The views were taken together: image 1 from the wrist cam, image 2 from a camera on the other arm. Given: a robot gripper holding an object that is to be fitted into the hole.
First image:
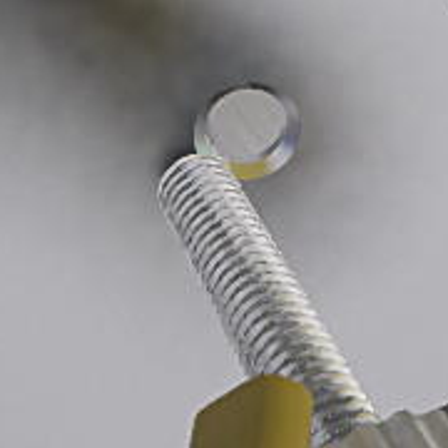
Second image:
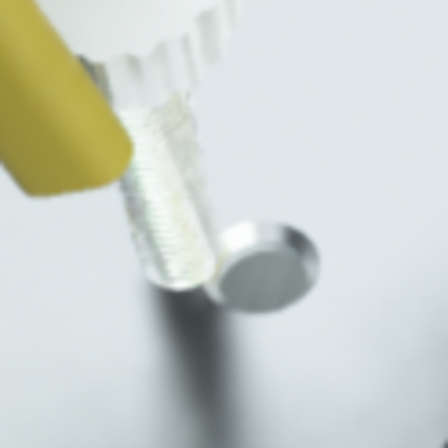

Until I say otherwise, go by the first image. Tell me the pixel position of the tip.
[193, 184]

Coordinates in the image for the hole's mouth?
[247, 131]

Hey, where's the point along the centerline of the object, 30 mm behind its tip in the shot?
[299, 376]

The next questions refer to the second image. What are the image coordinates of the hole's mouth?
[261, 267]

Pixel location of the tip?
[180, 252]

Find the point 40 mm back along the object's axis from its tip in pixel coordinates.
[126, 37]

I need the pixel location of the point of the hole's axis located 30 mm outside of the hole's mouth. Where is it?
[219, 43]

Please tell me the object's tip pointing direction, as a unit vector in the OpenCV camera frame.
[-0.02, 0.32, 0.95]

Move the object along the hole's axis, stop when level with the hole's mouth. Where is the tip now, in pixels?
[181, 259]

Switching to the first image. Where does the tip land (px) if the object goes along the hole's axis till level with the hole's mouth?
[192, 179]

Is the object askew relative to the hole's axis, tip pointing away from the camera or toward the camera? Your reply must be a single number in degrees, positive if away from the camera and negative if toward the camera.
-9

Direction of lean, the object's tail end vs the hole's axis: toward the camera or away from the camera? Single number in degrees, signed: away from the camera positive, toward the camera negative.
9

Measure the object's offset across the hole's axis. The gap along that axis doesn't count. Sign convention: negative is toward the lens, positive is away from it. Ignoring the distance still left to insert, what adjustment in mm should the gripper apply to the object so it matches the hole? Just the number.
-3.8

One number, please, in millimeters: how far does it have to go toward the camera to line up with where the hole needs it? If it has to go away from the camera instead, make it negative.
+3.8 mm

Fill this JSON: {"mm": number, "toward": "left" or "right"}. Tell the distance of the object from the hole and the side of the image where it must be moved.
{"mm": 6.6, "toward": "right"}
